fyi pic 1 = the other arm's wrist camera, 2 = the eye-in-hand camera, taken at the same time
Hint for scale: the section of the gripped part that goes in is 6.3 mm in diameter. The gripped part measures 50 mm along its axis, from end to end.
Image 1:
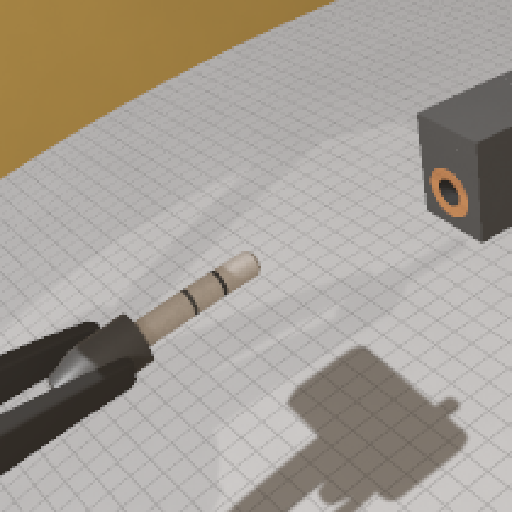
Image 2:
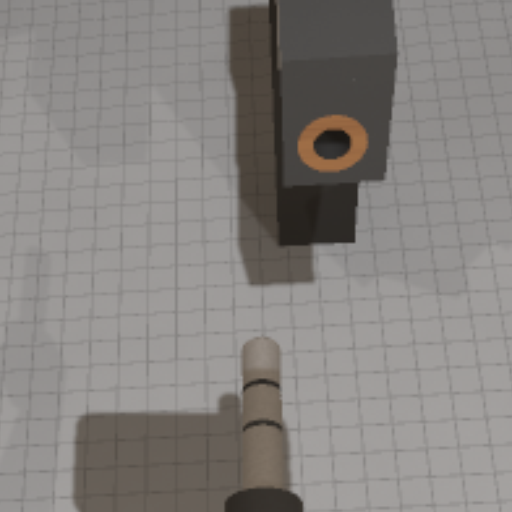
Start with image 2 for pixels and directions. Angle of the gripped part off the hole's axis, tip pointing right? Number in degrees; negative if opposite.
0.0
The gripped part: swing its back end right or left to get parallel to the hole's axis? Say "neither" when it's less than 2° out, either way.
neither
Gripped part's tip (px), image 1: [254, 260]
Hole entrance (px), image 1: [449, 192]
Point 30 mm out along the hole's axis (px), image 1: [341, 254]
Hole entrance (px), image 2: [332, 144]
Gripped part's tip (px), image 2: [261, 344]
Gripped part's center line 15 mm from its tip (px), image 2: [262, 421]
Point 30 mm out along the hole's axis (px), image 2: [339, 275]
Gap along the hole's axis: 43.3 mm
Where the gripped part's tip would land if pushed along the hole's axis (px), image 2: [258, 149]
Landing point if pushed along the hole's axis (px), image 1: [410, 171]
